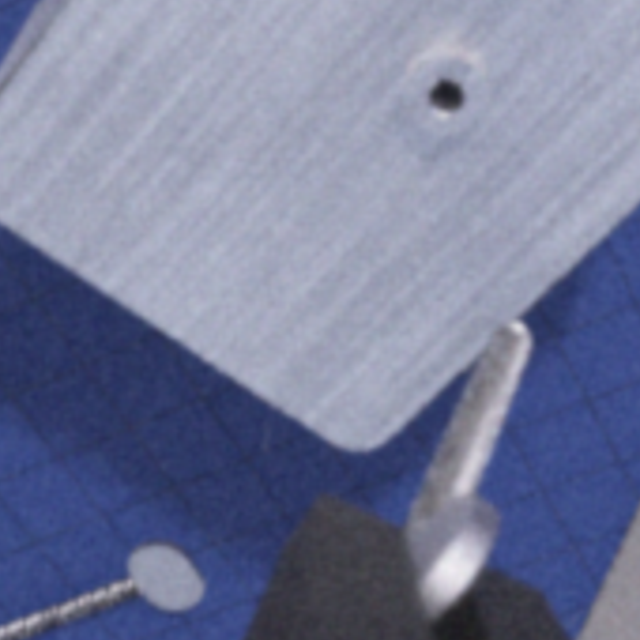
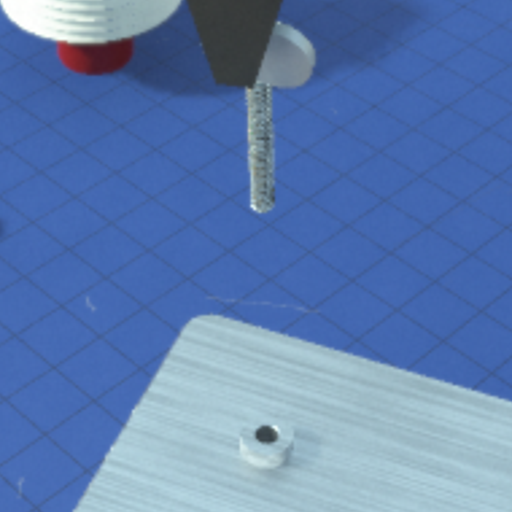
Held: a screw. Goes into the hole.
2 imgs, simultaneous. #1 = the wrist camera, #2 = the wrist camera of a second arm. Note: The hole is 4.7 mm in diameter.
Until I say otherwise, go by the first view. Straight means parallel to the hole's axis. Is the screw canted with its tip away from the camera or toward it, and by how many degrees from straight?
Tip away from the camera, 9°
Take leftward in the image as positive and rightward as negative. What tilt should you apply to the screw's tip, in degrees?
13°
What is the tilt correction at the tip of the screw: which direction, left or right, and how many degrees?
Left, 13°
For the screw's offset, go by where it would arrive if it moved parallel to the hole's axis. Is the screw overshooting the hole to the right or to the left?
right
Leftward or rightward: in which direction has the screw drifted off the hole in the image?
Rightward
